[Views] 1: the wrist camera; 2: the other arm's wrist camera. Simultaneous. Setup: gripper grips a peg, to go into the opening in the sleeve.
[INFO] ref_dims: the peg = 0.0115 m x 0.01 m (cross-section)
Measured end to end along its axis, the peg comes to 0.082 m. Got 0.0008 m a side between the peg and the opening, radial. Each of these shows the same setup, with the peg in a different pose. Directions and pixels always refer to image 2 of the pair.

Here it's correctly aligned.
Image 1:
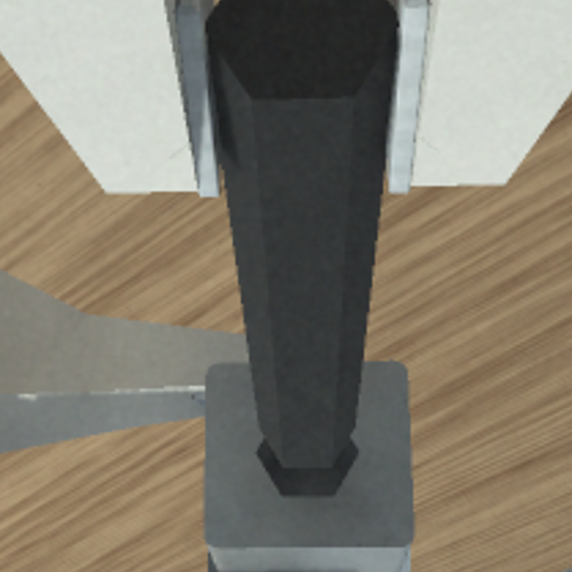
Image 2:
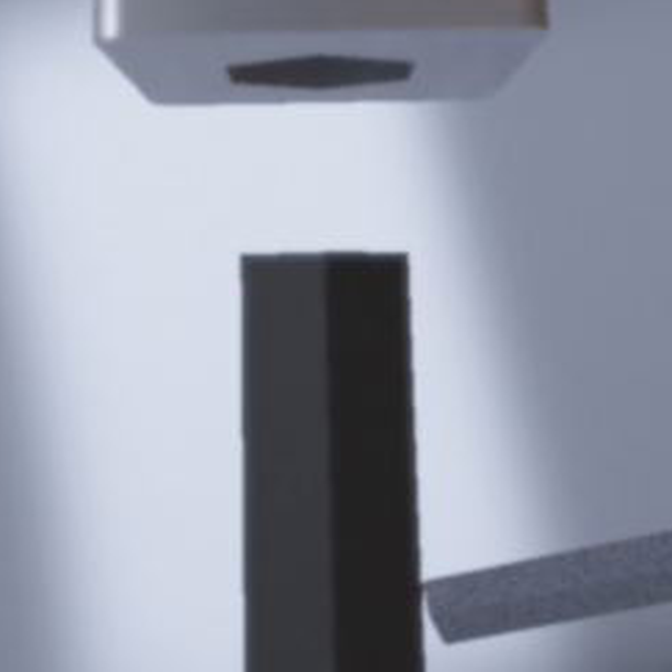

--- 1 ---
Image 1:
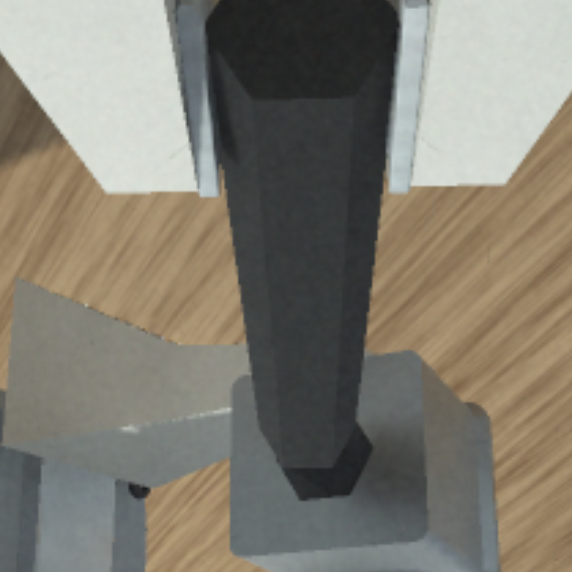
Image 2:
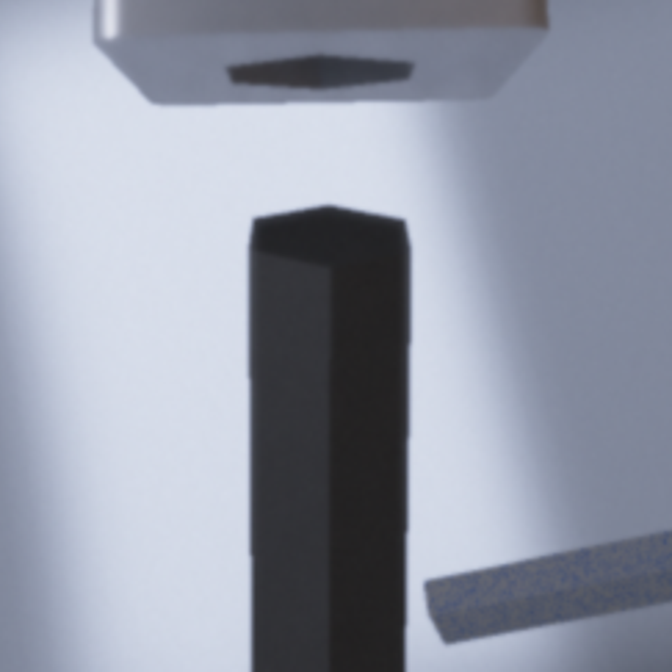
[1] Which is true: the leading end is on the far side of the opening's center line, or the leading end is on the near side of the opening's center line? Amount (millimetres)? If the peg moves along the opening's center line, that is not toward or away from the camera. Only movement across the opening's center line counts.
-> far side, 1.8 mm

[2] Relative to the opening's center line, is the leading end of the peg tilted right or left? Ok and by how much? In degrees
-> right, 1°

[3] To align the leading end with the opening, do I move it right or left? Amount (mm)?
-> left, 0.3 mm
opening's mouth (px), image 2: (320, 73)

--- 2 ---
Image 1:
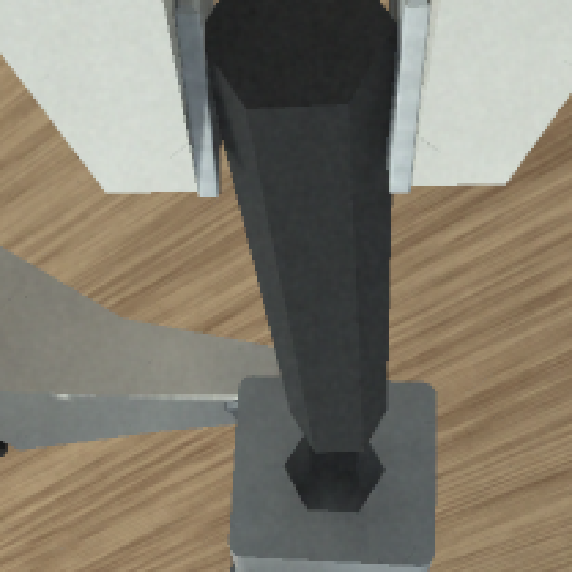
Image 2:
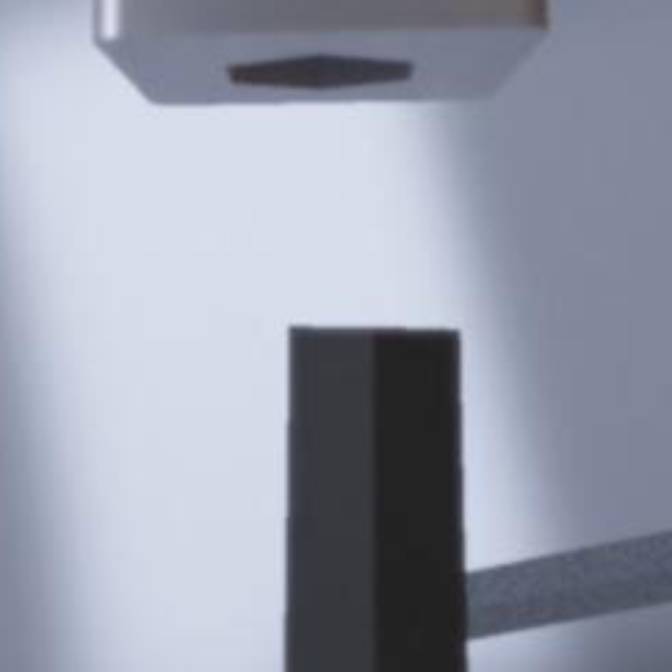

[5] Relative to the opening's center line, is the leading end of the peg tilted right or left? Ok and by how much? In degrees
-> right, 2°

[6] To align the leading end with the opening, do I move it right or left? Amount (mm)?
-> left, 2.9 mm
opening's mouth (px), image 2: (320, 73)

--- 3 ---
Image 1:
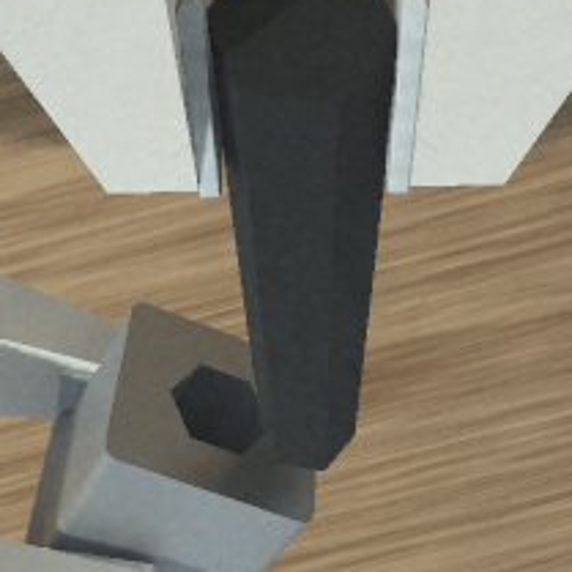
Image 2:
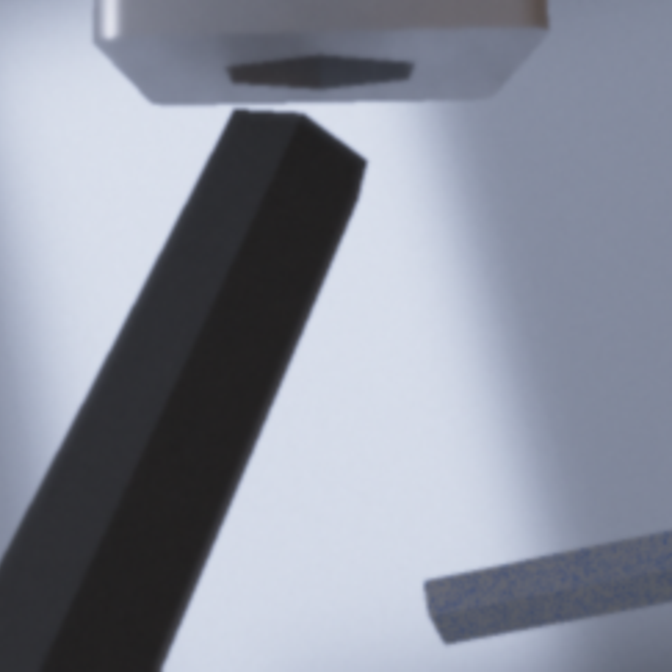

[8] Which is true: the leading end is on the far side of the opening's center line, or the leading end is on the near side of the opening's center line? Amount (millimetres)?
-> far side, 9.8 mm

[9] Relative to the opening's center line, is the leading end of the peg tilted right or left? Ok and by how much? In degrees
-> right, 23°

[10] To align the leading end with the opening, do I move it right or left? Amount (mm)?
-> right, 1.6 mm
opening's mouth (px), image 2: (320, 73)
